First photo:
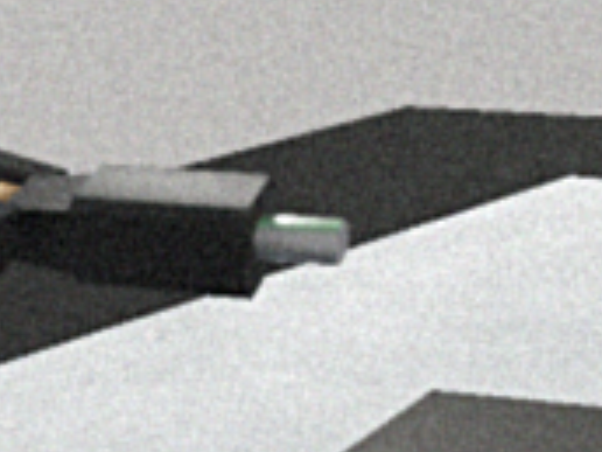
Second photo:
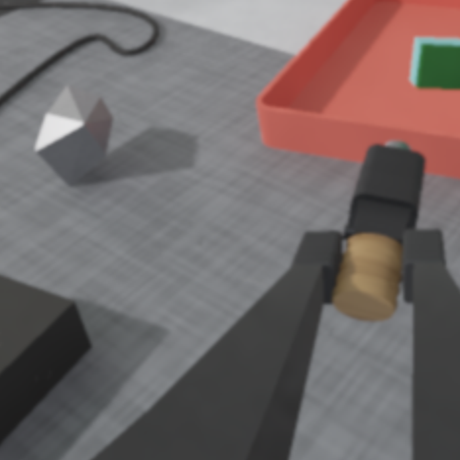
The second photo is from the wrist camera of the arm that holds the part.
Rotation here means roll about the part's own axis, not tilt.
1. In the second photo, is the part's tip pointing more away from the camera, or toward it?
Away
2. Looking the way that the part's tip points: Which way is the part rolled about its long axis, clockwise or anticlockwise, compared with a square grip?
Clockwise
